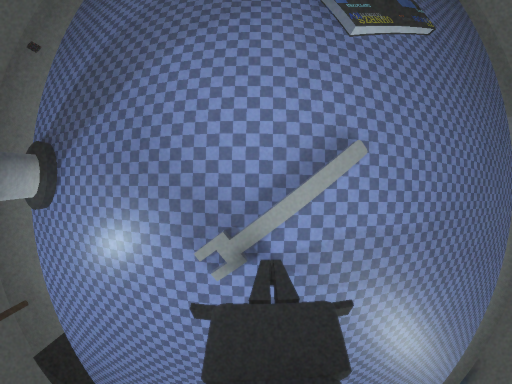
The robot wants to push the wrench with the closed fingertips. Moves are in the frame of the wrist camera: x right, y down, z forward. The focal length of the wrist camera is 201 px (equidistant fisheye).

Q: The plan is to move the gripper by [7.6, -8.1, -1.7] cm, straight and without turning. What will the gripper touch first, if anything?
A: Nothing

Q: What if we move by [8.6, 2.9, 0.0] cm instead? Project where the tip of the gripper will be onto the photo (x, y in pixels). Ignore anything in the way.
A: [360, 284]

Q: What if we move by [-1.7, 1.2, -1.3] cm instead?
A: [248, 282]
